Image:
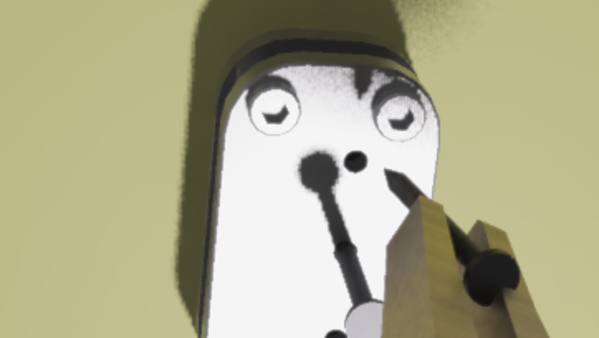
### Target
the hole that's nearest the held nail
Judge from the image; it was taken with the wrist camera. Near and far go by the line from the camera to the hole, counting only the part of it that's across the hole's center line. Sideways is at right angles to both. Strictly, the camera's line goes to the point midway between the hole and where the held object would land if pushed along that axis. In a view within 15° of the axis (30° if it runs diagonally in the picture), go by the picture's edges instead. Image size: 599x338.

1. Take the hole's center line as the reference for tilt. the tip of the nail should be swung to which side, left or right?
right
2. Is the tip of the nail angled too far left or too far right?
Too far left
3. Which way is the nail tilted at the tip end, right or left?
Left
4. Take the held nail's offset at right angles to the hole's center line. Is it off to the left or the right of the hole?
right
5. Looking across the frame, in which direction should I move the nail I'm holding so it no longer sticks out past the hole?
To the left.
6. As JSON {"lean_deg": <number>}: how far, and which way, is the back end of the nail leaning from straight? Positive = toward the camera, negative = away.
{"lean_deg": -6}
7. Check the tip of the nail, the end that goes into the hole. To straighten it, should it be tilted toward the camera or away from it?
Away from it
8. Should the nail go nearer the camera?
No
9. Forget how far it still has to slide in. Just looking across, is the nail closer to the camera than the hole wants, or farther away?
closer
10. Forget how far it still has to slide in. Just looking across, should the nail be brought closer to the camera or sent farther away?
farther away
